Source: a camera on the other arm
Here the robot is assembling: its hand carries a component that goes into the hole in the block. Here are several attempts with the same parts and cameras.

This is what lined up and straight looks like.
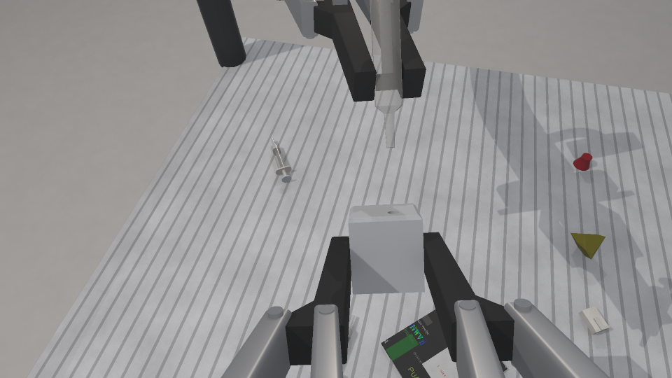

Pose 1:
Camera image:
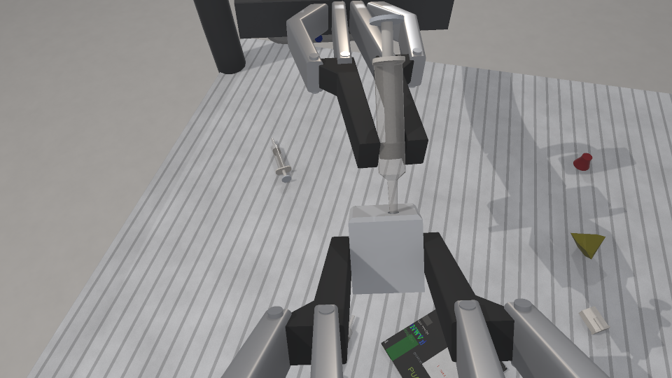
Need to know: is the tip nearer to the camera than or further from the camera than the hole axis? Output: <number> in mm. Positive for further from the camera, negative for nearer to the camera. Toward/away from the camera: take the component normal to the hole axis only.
0
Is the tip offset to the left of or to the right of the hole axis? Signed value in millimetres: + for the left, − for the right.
0
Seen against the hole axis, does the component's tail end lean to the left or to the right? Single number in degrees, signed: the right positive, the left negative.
0
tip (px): (393, 211)
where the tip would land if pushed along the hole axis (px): (393, 212)
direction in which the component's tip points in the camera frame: [0.06, 0.98, 0.20]

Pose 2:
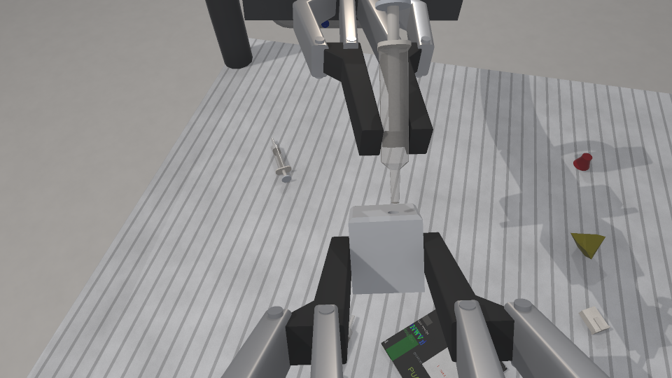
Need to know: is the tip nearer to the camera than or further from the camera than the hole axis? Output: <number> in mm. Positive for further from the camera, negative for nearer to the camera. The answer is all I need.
-4
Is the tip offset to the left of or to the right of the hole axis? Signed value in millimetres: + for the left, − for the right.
-1
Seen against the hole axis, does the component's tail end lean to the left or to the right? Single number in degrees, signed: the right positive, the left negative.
2
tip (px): (395, 202)
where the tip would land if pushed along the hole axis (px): (395, 214)
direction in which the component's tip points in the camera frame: [0.04, 0.98, 0.17]

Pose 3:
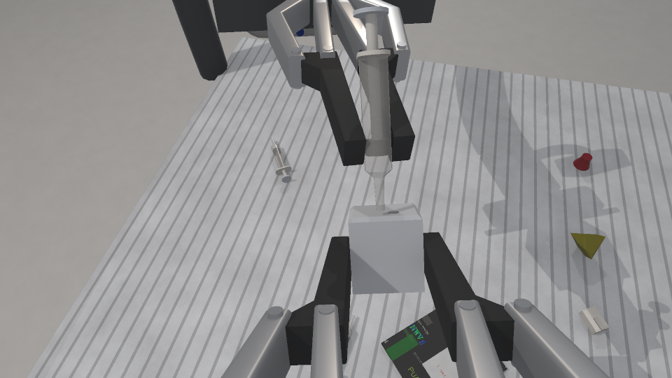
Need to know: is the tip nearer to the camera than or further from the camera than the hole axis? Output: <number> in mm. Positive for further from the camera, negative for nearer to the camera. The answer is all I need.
-4
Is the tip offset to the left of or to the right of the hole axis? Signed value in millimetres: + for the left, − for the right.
5
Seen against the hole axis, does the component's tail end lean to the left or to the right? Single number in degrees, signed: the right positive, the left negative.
0
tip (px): (380, 210)
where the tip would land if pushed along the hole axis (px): (380, 215)
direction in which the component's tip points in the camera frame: [0.07, 0.98, 0.21]
